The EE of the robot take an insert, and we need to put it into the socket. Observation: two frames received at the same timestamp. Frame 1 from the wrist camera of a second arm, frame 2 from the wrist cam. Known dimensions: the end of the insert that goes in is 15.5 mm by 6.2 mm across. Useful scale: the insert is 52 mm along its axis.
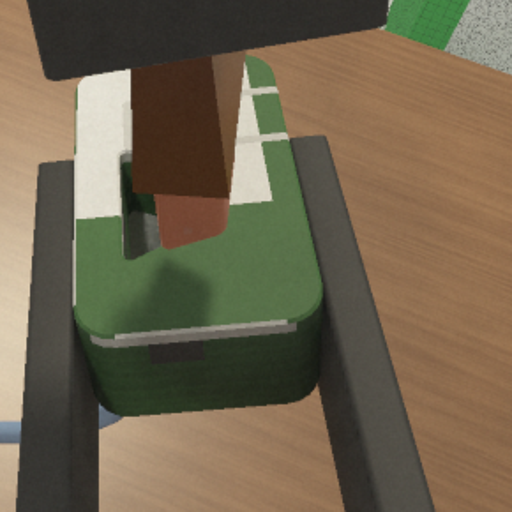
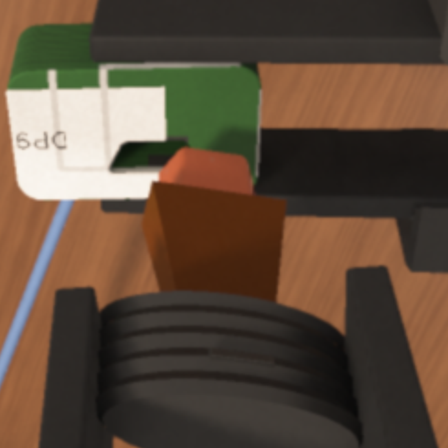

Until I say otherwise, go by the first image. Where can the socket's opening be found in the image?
(149, 199)
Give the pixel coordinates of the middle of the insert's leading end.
(201, 192)
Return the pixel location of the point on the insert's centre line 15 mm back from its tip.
(191, 86)
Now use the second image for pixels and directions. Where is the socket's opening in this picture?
(155, 157)
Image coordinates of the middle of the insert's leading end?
(209, 166)
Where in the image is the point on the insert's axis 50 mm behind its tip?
(230, 421)
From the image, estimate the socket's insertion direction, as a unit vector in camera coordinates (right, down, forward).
[0.01, -0.58, 0.81]
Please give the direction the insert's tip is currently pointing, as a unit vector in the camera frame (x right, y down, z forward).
[0.01, -0.58, 0.81]
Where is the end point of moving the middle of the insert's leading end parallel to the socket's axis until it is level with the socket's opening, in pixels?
(206, 128)
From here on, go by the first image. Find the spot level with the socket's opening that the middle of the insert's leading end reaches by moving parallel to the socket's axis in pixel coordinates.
(207, 256)
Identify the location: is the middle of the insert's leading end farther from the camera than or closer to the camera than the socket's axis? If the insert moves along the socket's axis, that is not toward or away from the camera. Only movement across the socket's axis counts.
Closer
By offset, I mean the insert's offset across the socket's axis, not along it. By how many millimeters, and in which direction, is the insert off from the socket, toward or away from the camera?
8.8 mm toward the camera
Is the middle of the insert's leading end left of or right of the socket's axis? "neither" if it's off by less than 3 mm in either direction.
Right
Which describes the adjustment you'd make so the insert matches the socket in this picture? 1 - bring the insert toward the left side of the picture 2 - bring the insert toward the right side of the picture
1
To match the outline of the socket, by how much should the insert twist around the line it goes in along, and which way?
Anticlockwise, 11.9°.
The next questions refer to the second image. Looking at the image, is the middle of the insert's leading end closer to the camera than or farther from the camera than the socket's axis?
Closer
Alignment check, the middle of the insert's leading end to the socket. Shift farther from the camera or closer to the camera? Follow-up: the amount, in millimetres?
Farther, 5.6 mm
